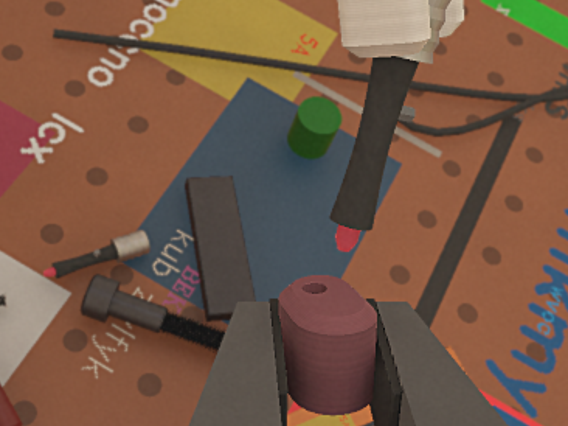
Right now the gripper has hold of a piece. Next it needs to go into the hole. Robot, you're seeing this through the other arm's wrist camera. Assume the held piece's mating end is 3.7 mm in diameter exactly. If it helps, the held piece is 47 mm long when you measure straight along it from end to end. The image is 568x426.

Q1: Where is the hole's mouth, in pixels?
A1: (314, 287)
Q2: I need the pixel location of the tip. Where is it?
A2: (343, 249)
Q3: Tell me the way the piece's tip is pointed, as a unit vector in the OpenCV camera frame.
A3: [-0.23, 0.94, 0.26]
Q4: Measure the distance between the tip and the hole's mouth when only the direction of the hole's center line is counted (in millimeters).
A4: 4.1
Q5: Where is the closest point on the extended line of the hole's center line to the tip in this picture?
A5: (315, 264)
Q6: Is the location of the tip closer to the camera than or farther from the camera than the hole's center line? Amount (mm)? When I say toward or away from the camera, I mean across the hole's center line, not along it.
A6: 6.1 mm farther
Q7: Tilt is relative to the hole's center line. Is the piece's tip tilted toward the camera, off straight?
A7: Yes.
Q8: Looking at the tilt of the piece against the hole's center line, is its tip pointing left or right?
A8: Left
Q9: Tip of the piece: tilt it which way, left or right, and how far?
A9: 13° to the right
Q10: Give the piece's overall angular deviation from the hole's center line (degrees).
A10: 15
